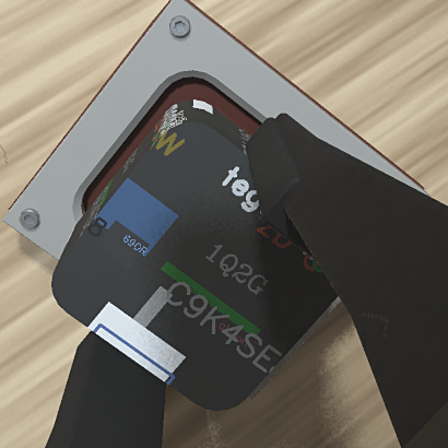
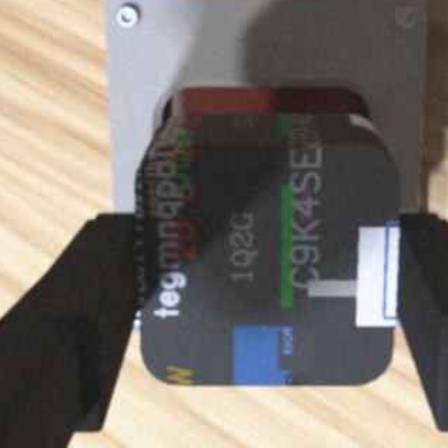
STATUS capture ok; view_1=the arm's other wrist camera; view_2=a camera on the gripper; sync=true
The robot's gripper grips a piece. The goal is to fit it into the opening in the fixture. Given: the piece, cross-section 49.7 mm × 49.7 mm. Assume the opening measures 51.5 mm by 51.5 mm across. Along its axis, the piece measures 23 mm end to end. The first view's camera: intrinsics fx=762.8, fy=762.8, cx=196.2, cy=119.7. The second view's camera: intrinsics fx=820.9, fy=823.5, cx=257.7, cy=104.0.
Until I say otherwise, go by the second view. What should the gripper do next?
It's lined up and straight, so slide it straight in.
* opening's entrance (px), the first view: (202, 199)
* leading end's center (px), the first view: (204, 232)
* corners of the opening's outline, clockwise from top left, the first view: (185, 64), (338, 183), (217, 323), (67, 214)
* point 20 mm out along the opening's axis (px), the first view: (202, 225)
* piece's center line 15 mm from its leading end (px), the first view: (204, 257)
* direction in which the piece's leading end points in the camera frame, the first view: [0.00, -0.22, 0.98]
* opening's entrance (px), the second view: (265, 190)
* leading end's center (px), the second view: (266, 224)
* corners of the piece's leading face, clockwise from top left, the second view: (149, 113), (383, 113), (376, 328), (155, 328)
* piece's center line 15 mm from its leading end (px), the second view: (266, 252)
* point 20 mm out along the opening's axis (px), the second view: (266, 219)
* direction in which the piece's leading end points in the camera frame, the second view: [0.00, -0.23, 0.97]
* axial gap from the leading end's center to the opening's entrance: 23.9 mm
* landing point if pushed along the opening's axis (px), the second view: (265, 189)
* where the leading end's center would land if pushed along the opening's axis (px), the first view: (203, 199)
